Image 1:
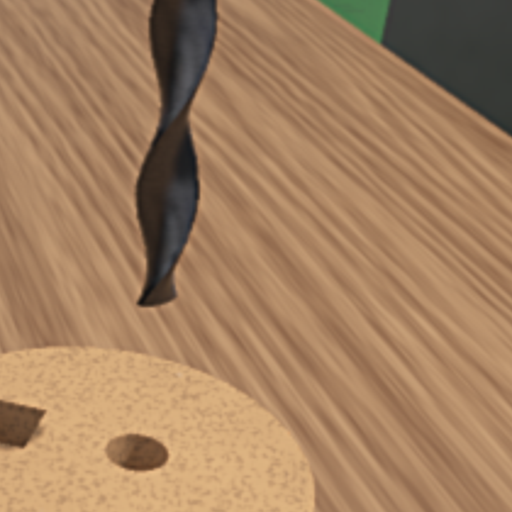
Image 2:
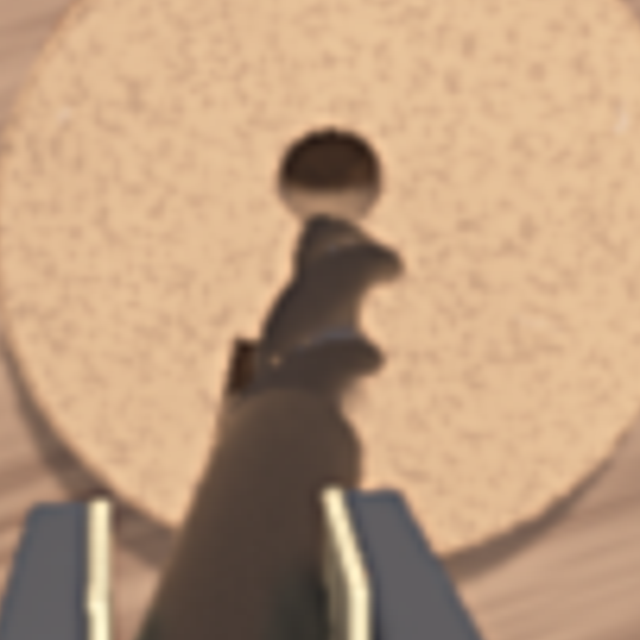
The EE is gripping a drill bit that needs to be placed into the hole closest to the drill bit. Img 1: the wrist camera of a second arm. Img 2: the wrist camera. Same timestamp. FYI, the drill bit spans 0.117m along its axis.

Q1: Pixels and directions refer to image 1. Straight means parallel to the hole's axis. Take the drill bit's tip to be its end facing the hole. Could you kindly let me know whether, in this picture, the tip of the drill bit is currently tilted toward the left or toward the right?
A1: The tip is tilted toward the right.

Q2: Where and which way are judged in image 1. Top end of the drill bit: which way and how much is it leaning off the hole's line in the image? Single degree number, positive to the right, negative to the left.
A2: -2°

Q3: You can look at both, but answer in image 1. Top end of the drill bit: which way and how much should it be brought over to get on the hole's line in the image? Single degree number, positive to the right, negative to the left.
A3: 2°

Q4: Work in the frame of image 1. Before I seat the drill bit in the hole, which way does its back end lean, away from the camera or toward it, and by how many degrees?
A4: Away from the camera, by 9 degrees.
